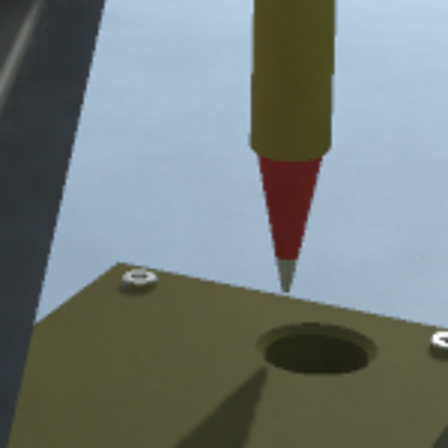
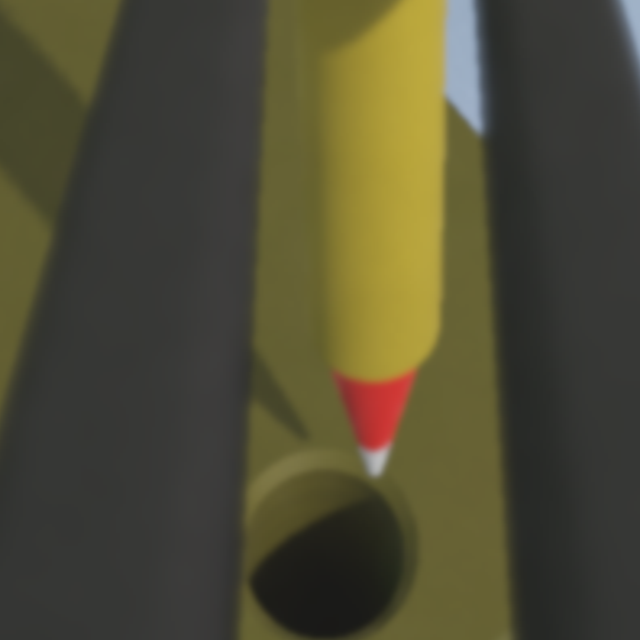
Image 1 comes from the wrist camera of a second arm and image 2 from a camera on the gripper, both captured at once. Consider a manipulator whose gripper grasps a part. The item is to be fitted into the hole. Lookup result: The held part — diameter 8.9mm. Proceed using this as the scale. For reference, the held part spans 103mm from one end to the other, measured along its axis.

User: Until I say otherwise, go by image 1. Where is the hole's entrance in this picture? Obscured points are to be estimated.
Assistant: (316, 348)
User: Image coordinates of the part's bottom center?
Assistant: (285, 290)
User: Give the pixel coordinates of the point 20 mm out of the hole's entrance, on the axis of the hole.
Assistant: (327, 178)
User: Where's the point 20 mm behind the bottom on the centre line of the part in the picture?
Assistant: (291, 124)
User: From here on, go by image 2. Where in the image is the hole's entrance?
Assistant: (324, 545)
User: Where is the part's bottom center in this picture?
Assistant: (374, 469)
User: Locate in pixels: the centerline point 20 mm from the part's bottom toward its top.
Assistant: (373, 295)
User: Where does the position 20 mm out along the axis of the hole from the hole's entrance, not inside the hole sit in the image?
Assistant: (333, 397)
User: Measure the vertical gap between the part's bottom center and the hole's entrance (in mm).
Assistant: 6.0 mm
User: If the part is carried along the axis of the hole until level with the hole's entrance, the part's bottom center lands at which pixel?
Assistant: (370, 511)
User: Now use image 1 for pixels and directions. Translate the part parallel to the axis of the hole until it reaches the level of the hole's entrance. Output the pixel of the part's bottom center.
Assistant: (283, 341)
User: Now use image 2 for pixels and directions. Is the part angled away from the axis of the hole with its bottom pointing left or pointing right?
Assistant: Right
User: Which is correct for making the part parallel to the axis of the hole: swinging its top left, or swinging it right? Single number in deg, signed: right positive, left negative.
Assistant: 3.1
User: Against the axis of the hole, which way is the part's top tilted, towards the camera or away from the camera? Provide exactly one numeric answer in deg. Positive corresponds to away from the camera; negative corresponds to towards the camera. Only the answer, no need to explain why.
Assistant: 3.3
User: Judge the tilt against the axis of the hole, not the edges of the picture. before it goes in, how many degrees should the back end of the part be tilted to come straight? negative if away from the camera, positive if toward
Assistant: +3.3°
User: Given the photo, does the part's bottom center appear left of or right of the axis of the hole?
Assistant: Right
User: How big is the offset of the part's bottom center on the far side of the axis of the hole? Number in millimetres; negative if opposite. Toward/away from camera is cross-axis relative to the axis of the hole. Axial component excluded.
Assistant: 2.6
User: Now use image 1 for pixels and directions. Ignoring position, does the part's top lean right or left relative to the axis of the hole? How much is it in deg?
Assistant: Left, 1.3°
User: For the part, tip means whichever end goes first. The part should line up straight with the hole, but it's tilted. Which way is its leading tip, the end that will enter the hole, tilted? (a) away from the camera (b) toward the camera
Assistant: a
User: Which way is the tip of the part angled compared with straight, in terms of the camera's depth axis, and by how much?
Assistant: Away from the camera, 4.3°
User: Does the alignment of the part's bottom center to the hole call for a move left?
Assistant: No
